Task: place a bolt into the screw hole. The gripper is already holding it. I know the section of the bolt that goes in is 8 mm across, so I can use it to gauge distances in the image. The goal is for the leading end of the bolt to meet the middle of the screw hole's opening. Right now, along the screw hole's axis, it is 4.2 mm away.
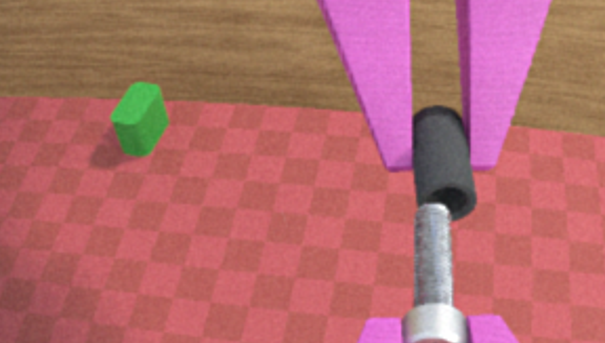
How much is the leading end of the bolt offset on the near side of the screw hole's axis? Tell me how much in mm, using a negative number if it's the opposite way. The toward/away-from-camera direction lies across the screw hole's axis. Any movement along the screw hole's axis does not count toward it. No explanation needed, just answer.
+1.2

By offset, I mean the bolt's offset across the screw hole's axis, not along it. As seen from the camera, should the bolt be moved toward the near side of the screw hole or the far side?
far

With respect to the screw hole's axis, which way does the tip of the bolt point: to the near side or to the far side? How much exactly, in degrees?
far side, 7°

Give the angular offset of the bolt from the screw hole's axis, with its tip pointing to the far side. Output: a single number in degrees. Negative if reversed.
+7

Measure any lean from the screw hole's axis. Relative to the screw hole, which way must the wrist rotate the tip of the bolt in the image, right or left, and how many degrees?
Left, 4 degrees

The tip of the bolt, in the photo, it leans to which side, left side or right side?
right

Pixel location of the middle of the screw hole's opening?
(447,203)

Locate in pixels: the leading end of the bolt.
(432,216)

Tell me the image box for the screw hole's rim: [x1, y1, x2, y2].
[427, 189, 467, 217]

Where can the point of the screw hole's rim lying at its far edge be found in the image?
(448,216)

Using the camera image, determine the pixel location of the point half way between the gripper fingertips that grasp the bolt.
(432,324)

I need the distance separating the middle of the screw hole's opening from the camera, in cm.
16.1 cm

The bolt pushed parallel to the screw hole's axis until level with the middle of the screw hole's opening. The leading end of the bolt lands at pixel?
(430,202)

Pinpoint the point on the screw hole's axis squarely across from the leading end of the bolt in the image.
(449,217)
